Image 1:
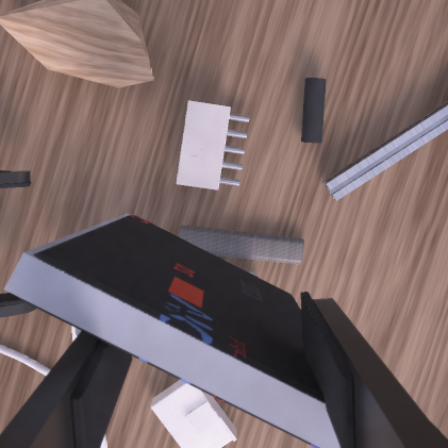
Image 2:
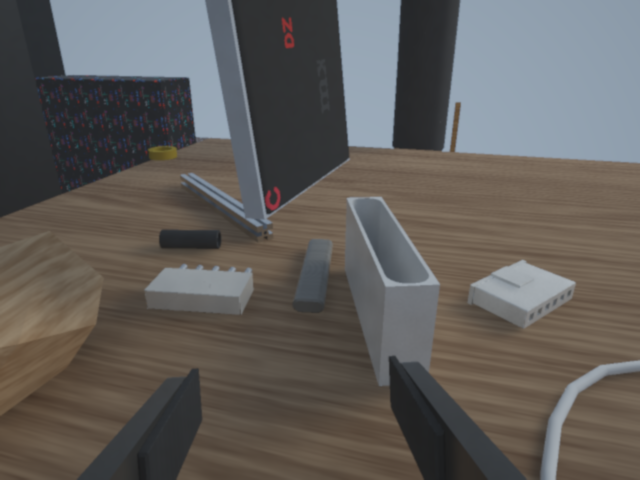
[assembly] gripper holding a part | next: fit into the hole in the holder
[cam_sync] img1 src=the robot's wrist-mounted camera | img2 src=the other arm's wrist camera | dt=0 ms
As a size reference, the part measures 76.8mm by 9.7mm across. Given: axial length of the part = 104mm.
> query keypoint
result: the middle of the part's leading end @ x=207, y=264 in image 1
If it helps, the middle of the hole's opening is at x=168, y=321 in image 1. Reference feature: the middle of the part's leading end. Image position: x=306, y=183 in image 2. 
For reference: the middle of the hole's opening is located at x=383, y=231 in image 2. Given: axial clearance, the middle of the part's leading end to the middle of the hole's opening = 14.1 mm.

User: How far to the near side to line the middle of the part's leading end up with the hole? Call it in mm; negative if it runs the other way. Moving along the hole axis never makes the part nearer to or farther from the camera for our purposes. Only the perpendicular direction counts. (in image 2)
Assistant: 15

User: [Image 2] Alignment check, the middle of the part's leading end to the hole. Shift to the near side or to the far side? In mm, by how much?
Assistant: 15 mm to the near side

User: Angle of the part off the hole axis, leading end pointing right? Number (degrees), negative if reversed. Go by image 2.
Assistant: 6

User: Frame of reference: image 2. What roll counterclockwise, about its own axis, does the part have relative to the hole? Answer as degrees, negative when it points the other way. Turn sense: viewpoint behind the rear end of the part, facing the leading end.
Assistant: -30

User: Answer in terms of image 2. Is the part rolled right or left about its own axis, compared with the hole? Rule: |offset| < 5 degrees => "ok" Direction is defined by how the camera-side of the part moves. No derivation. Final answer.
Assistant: left
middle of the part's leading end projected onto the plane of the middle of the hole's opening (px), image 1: x=208, y=255
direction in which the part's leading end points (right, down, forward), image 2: [0.11, 0.91, 0.40]
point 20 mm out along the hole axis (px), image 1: x=163, y=342
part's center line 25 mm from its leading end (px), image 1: x=206, y=277
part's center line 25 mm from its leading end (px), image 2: x=298, y=121
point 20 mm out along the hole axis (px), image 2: x=386, y=181

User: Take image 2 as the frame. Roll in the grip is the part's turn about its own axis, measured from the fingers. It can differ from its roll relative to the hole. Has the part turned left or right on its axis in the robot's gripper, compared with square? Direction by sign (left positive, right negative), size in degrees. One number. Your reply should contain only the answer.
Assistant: 30
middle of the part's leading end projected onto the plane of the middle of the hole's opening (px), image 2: x=306, y=216

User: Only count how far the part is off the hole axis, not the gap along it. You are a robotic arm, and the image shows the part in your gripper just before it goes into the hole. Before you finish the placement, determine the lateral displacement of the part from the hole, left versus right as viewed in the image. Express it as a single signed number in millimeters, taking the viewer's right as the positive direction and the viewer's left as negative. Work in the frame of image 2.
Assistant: -31 mm

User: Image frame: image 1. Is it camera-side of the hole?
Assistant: Yes.

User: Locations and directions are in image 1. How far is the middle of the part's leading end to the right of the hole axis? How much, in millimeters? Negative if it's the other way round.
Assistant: 12

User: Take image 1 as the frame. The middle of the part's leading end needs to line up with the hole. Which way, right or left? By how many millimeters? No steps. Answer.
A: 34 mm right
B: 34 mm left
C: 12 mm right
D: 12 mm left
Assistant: D
